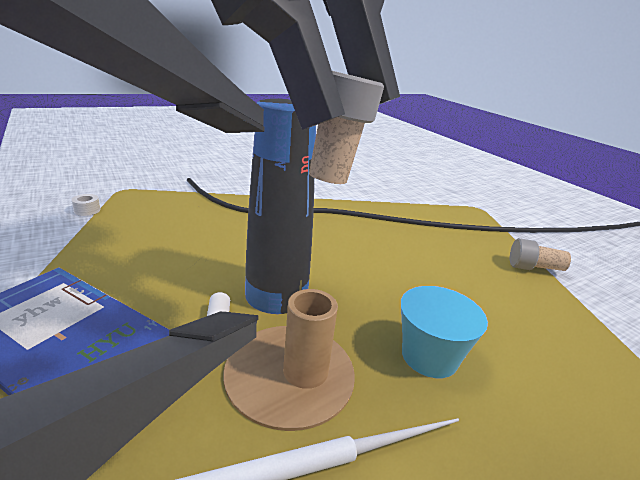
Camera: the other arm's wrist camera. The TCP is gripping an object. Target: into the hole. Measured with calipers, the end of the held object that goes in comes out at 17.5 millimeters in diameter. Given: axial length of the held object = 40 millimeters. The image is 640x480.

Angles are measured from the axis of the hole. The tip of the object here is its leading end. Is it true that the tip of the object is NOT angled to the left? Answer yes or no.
no

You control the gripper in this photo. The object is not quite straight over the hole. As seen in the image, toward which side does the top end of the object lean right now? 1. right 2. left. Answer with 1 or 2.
1

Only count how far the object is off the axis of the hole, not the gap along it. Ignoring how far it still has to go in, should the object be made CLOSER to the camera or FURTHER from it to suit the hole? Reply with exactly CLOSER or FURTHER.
CLOSER

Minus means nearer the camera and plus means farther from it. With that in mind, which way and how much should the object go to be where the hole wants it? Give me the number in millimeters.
-1.5 mm

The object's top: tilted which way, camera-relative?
Away from the camera.

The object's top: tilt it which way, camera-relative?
Toward the camera.
